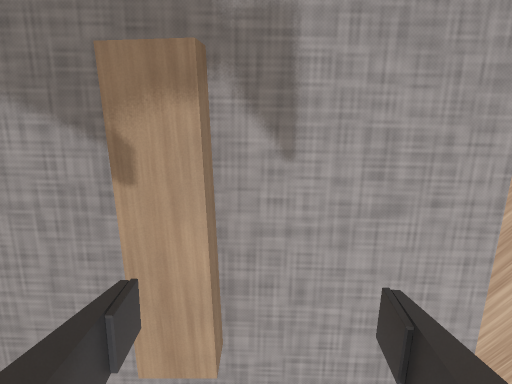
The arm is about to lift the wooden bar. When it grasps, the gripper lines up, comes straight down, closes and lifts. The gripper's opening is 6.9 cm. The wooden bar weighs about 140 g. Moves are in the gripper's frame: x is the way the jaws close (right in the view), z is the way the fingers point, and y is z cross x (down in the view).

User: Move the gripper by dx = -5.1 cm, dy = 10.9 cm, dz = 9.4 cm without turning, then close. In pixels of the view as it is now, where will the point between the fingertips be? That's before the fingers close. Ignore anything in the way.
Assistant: (174, 374)

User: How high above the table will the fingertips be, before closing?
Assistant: 1.0 cm

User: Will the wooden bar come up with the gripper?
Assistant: No.

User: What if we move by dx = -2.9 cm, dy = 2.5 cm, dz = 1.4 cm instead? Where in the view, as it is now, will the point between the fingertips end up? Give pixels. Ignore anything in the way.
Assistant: (174, 345)

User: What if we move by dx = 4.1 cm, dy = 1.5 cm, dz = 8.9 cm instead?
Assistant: (337, 239)
